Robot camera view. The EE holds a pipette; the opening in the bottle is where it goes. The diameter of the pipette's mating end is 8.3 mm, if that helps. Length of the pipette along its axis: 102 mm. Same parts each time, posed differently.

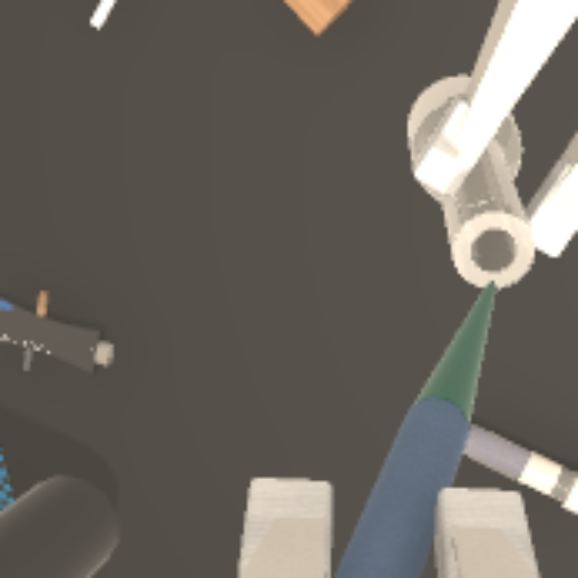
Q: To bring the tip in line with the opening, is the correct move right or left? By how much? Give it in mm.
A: 1.8 mm right
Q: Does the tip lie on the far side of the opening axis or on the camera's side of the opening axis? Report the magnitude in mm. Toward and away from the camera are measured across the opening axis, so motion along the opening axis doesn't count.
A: 4.7 mm to the camera's side
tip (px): [492, 284]
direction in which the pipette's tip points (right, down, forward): [0.28, -0.43, 0.86]

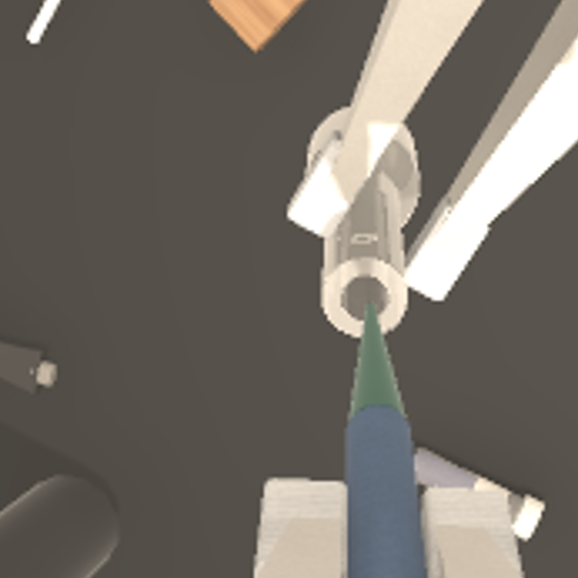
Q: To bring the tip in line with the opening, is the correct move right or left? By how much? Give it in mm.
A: 1.0 mm left
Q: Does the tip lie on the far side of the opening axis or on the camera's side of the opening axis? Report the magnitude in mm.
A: 1.9 mm to the camera's side
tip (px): [370, 307]
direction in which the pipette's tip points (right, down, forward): [0.05, -0.39, 0.92]

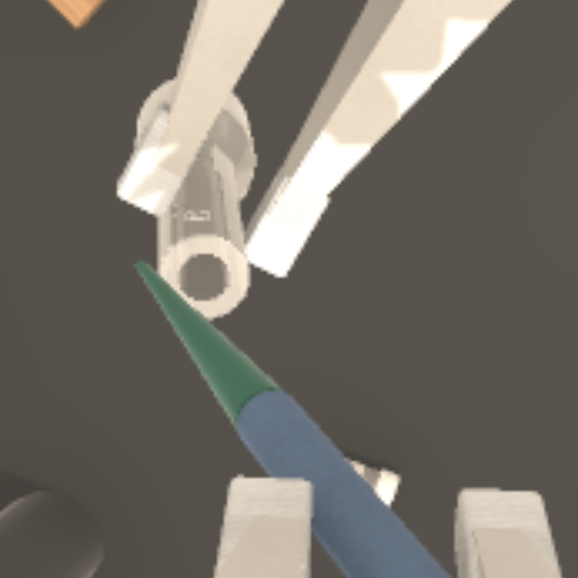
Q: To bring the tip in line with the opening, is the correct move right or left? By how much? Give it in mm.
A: 10.6 mm right
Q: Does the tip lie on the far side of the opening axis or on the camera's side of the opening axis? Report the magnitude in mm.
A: 4.0 mm to the camera's side
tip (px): [140, 264]
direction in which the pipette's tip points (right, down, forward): [-0.40, -0.47, 0.79]

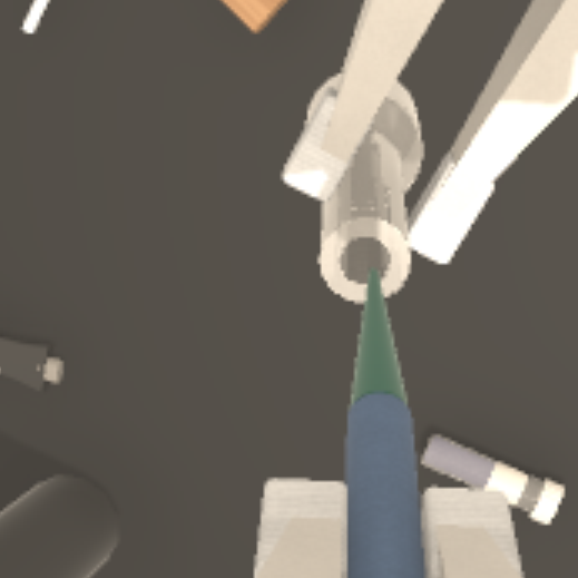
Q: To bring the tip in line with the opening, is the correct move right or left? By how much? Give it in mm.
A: 1.4 mm left
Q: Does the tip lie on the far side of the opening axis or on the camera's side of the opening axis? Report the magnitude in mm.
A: 2.0 mm to the far side
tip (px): [373, 272]
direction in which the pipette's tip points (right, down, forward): [0.05, -0.46, 0.89]

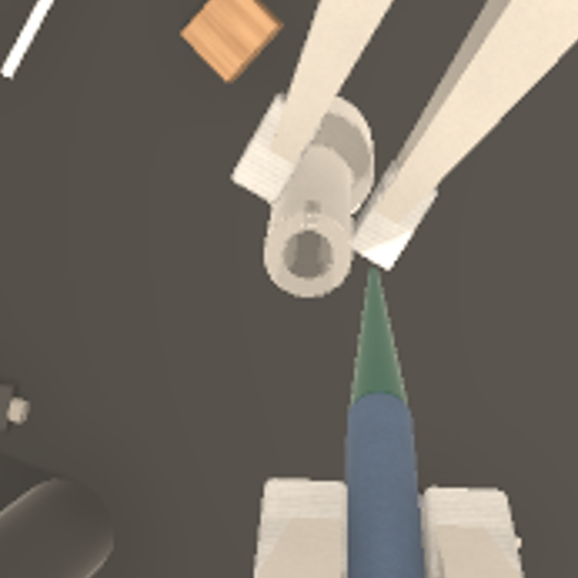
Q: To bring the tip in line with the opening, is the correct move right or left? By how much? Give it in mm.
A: 11.4 mm left
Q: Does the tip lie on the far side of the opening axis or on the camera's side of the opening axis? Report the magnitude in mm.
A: 1.3 mm to the far side
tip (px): [373, 272]
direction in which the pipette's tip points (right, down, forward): [0.05, -0.46, 0.89]

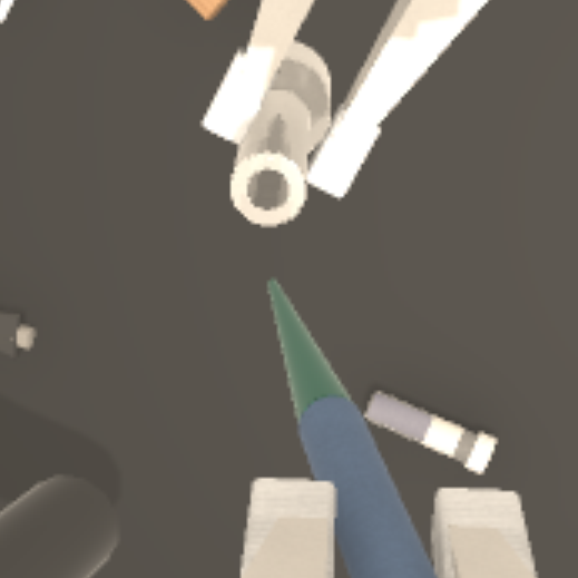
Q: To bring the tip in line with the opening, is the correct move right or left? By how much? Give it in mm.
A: 3.1 mm left
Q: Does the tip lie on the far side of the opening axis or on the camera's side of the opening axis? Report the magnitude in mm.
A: 0.7 mm to the far side
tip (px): [272, 283]
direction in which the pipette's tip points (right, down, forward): [-0.15, -0.44, 0.89]
